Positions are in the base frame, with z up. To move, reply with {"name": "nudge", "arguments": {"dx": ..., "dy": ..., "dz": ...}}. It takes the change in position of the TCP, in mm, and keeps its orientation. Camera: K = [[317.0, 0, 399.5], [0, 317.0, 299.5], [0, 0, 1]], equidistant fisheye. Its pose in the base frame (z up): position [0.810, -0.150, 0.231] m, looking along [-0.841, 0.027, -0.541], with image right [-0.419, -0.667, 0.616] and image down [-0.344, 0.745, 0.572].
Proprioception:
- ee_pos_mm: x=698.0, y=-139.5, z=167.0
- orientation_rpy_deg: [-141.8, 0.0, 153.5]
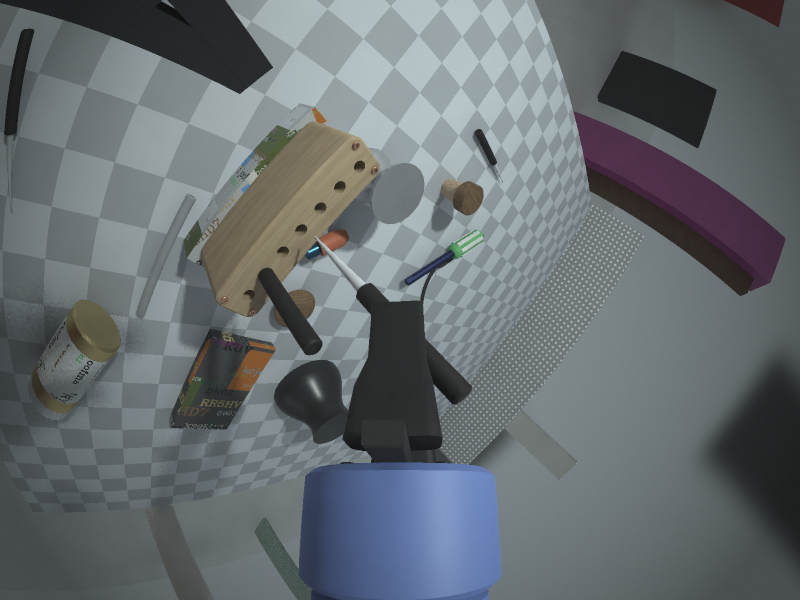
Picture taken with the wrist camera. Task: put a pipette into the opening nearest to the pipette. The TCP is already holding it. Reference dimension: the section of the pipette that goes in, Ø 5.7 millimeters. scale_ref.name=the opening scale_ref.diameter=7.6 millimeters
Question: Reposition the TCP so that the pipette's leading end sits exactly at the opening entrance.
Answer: {"name": "nudge", "arguments": {"dx": 1.5, "dy": 2.8, "dz": -11.7}}
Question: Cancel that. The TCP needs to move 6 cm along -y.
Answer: {"name": "nudge", "arguments": {"dx": 0.0, "dy": -60.0, "dz": 0.0}}
